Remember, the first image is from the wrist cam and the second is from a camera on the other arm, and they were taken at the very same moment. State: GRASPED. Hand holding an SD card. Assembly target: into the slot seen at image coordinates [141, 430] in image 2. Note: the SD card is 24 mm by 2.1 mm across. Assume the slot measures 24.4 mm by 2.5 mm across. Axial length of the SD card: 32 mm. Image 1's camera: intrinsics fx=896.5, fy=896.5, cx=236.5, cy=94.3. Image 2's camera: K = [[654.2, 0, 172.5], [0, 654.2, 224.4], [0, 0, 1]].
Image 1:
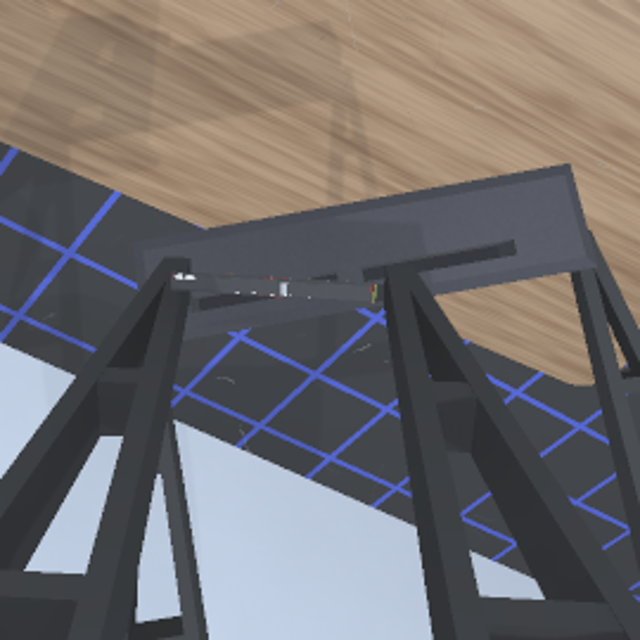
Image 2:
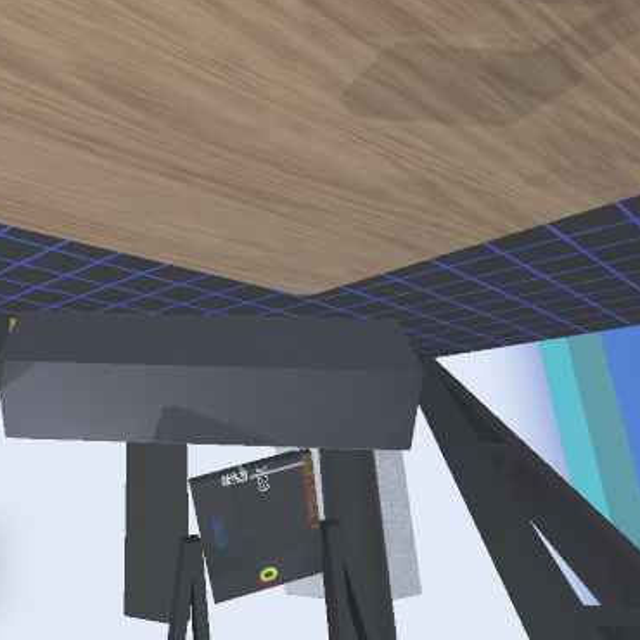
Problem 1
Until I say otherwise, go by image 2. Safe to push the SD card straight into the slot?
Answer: No. Swing the SD card's rear end 9° left, pivoting on its leading end. Twist it 14° counterclockwise, as seen from its rear end. Move the SD card 20.6 mm left and 1.0 mm away from the camera. Then slide it straight in.

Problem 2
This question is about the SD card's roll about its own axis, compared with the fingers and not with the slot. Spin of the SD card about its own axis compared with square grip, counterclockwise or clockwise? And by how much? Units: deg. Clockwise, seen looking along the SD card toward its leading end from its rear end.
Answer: 2° clockwise
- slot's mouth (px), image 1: (439, 260)
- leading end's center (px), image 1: (311, 286)
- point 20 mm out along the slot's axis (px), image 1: (459, 252)
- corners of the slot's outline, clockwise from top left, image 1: (361, 266), (513, 239), (517, 254), (364, 282)
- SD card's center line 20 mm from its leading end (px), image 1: (287, 286)
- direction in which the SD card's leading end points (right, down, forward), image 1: [0.23, 0.20, 0.95]
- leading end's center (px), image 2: (250, 465)
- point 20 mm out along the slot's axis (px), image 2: (144, 510)
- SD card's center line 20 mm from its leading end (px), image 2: (262, 542)
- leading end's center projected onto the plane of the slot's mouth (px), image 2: (251, 436)
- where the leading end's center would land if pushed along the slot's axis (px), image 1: (310, 287)
